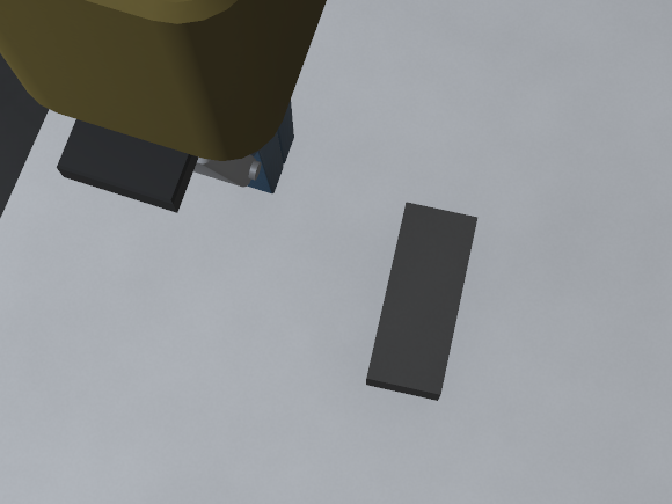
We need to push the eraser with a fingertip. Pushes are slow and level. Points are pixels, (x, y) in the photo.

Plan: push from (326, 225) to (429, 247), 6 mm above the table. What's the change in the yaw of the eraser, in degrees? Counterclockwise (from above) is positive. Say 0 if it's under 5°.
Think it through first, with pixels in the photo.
In the photo, it goes mostly right.
The center of mass is at (421, 301).
The push's line passes above the center of mass.
Pushing right, above the center of mass, turns it clockwise.
Answer: -29
